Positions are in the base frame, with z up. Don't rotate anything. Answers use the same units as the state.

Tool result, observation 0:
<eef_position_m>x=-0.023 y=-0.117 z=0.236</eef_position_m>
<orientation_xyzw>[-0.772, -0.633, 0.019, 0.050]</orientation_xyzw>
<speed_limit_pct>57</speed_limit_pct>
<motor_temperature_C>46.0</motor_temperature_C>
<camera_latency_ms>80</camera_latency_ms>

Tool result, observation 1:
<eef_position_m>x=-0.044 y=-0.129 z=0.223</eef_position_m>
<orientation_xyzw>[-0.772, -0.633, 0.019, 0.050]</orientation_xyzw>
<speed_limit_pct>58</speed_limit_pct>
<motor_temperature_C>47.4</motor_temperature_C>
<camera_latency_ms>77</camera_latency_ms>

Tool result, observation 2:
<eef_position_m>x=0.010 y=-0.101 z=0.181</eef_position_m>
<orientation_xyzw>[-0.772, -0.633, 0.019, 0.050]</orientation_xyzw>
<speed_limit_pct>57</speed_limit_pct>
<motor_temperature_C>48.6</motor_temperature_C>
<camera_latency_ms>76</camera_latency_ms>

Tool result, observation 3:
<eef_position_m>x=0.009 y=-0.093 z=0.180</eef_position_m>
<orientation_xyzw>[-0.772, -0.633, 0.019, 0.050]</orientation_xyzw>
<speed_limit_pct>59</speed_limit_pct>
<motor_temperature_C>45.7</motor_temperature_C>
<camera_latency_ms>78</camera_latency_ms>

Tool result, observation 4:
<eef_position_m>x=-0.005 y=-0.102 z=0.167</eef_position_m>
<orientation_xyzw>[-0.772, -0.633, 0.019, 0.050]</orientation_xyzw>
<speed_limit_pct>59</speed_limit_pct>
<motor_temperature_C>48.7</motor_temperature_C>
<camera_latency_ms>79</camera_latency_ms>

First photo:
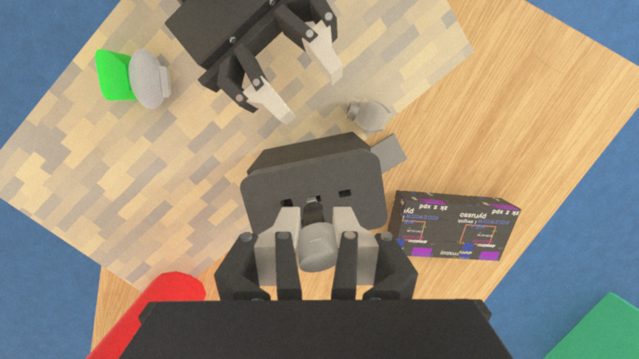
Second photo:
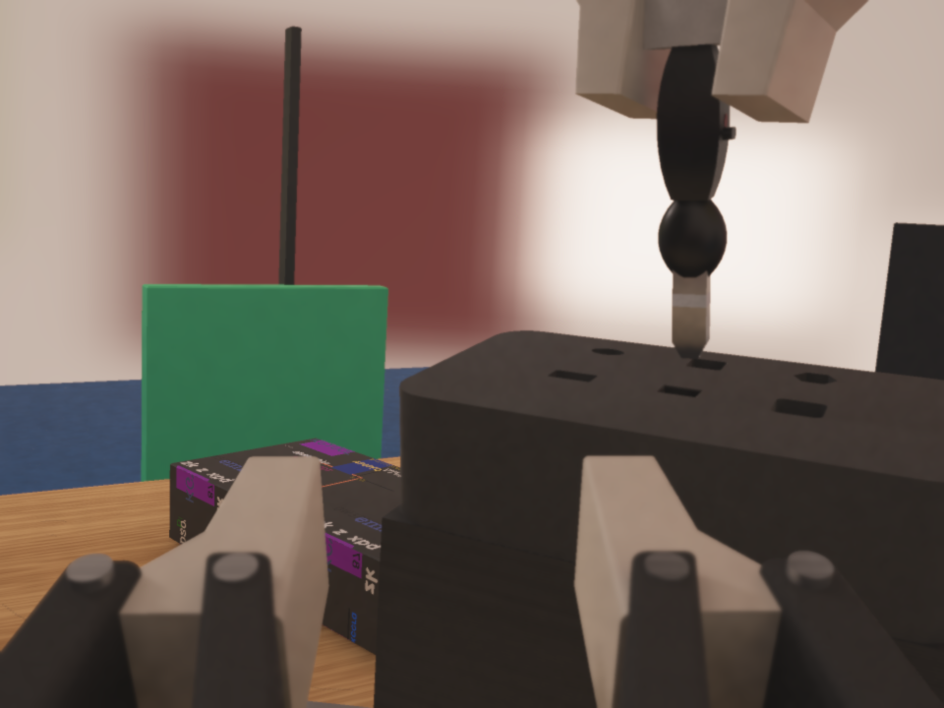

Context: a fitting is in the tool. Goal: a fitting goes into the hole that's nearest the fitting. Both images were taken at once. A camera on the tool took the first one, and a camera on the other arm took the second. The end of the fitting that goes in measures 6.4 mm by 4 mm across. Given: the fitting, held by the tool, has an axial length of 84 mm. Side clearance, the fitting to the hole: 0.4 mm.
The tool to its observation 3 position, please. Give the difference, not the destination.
x=0.014 y=0.009 z=0.013
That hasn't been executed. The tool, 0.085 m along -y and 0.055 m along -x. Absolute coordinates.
x=-0.060 y=-0.187 z=0.167
